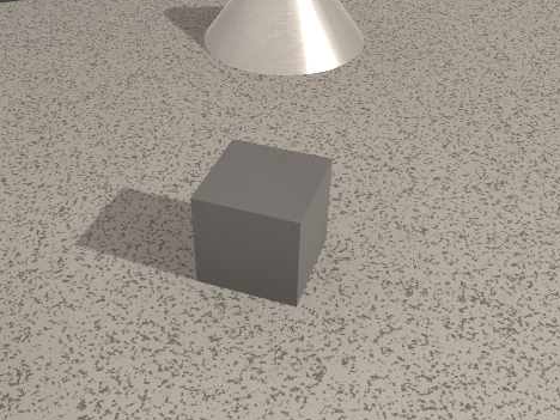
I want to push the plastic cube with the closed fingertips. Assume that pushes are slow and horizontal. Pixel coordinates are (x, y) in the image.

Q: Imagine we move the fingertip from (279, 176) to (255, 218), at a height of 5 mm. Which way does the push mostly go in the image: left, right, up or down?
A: down

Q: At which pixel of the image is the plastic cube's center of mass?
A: (263, 220)

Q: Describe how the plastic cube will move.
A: It slides, and turns counterclockwise by about 10° (seen from above).
